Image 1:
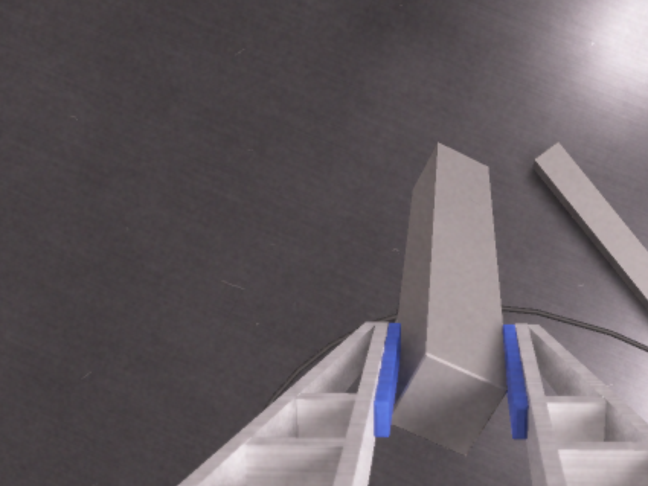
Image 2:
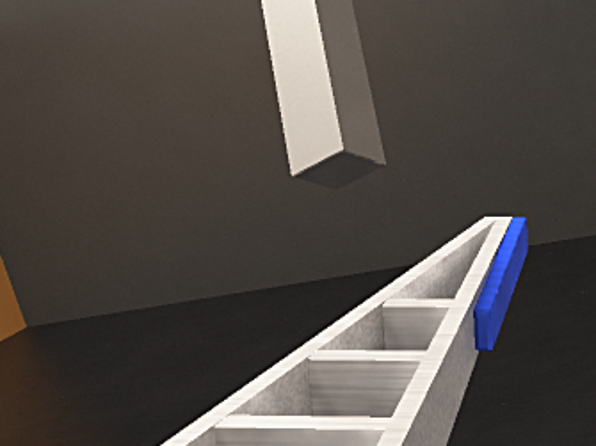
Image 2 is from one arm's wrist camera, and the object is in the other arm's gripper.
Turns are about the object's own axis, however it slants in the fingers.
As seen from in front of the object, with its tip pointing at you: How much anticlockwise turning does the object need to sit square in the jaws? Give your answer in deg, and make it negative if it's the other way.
-26.7

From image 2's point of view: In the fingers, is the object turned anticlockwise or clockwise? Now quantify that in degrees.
anticlockwise, 26.7°
